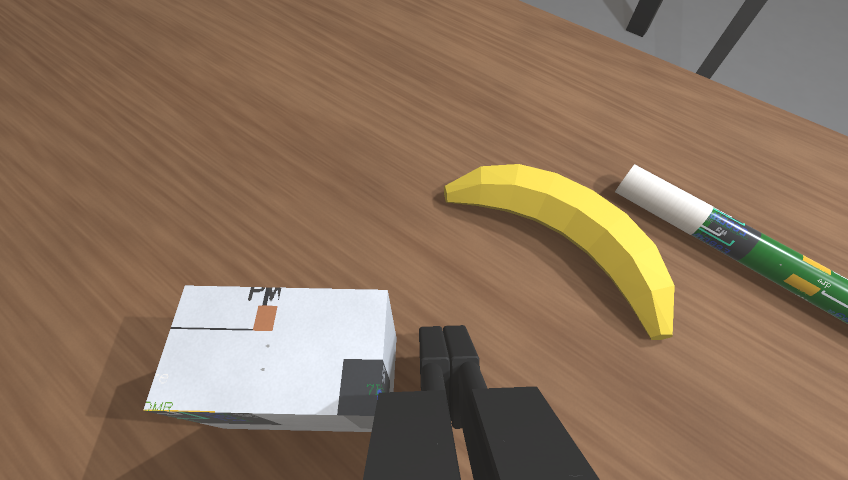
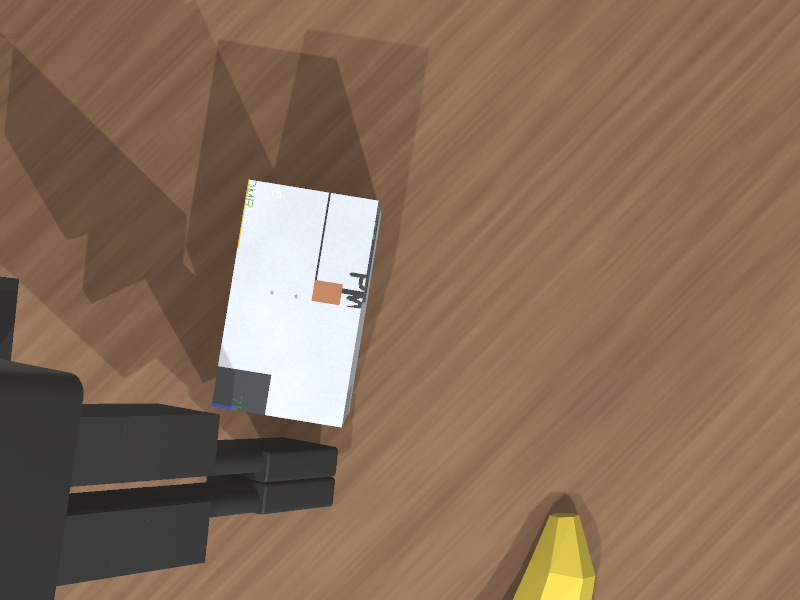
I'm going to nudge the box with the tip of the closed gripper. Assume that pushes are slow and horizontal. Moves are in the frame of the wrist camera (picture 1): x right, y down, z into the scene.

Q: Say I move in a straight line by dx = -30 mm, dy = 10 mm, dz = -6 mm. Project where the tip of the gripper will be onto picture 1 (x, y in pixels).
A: (365, 386)

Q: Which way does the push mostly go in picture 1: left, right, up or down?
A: left

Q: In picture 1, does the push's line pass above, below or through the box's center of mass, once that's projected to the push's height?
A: Below it

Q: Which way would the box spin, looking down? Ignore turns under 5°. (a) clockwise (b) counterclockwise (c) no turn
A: a

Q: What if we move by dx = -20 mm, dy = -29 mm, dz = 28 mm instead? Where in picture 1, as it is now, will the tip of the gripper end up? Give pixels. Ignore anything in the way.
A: (396, 274)
